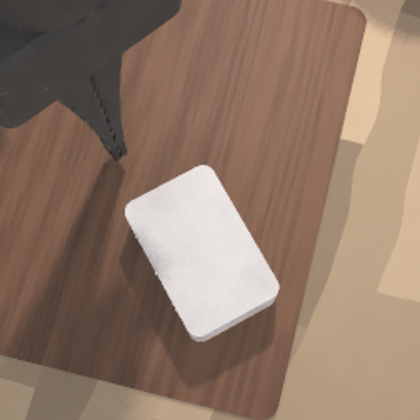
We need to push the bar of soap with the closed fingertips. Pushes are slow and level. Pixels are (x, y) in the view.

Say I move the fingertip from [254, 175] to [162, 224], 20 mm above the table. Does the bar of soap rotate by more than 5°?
Yes
